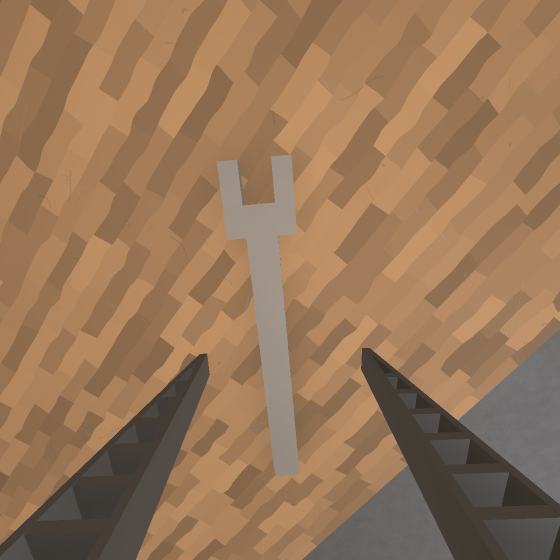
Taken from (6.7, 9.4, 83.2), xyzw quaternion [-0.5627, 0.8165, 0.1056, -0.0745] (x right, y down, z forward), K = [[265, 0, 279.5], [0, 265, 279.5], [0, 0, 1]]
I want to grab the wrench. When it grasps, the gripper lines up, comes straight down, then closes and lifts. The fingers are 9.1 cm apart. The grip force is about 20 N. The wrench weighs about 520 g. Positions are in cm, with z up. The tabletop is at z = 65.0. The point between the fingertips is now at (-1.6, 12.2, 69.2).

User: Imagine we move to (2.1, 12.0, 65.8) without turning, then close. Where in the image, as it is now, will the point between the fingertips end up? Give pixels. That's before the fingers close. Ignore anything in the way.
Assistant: (268, 289)

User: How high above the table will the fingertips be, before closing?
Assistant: 0.8 cm

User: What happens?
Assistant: It's held firmly, and lifts cleanly.
